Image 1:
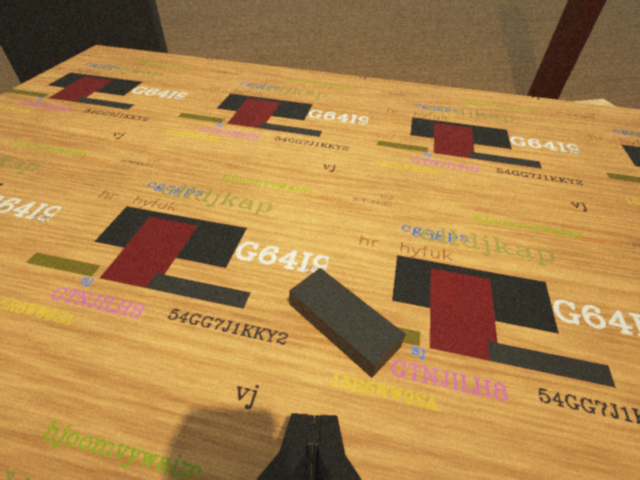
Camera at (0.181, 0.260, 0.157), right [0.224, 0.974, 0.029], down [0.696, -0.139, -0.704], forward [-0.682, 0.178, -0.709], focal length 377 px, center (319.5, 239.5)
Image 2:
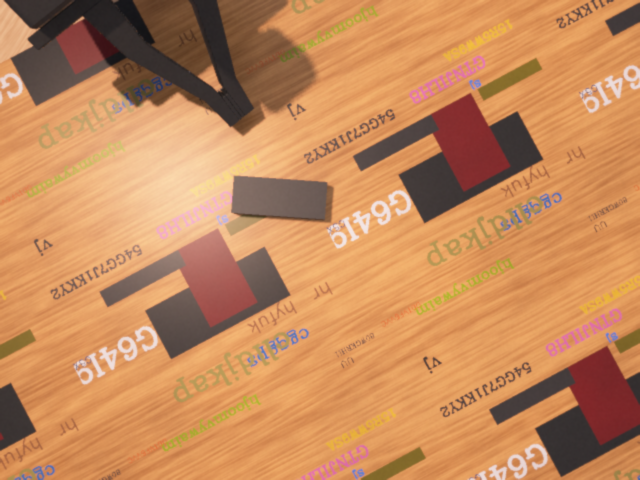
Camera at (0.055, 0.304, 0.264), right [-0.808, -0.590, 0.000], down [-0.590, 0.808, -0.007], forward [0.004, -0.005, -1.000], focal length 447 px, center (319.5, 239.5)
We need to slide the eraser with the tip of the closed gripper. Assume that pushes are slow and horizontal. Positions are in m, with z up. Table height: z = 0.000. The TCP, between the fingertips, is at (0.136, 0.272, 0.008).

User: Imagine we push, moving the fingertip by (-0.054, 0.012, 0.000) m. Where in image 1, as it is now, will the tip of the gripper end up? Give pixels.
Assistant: (313, 308)

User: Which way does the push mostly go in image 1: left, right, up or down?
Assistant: up

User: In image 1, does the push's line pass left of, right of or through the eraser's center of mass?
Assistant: Left of it

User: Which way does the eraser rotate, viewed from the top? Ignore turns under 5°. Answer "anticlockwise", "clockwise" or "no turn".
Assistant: clockwise
